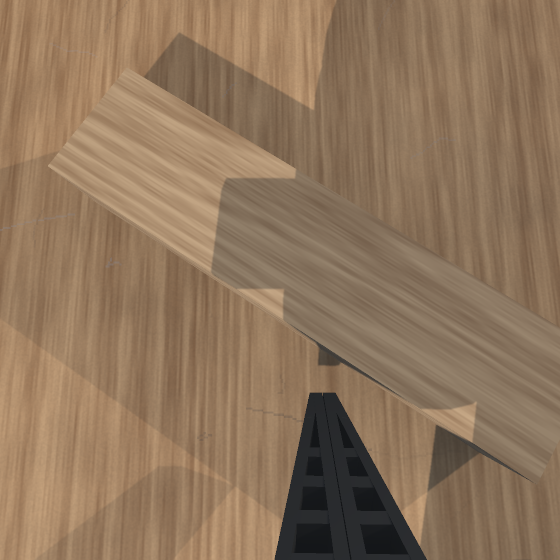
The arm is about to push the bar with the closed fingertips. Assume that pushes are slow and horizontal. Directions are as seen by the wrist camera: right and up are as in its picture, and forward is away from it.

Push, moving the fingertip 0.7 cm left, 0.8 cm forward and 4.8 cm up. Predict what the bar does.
It slides along with almost no turn.
